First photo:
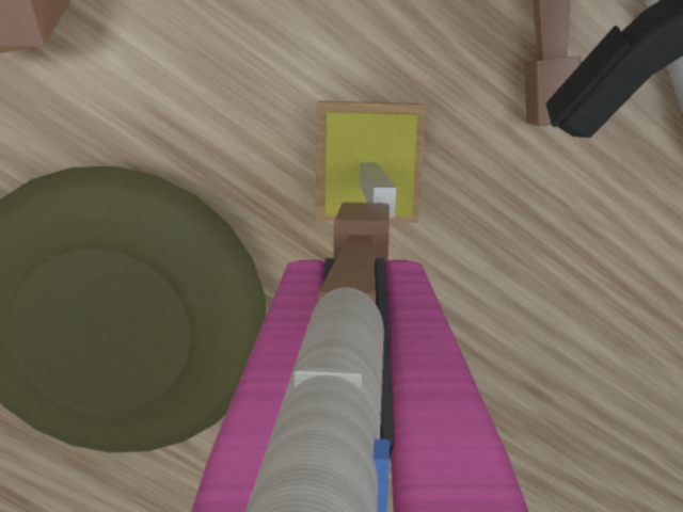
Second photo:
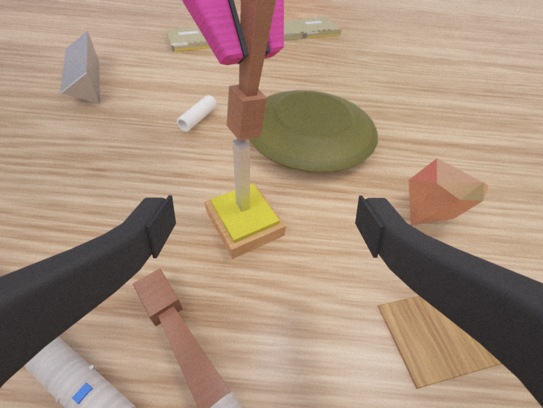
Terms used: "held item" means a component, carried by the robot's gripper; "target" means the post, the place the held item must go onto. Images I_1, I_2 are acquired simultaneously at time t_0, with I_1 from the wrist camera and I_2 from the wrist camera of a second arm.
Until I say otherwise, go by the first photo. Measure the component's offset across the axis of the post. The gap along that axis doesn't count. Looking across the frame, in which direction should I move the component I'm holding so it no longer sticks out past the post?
To the right.
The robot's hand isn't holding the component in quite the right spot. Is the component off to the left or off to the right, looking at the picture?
It's off to the left.
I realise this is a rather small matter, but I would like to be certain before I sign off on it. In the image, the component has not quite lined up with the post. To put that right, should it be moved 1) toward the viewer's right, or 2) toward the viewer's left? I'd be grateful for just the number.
1
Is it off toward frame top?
No
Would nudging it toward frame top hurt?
No
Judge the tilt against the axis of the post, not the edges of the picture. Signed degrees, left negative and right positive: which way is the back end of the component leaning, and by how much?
-7°
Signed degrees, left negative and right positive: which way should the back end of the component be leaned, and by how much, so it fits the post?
+7°
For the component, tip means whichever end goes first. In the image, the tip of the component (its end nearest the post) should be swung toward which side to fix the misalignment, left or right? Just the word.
left
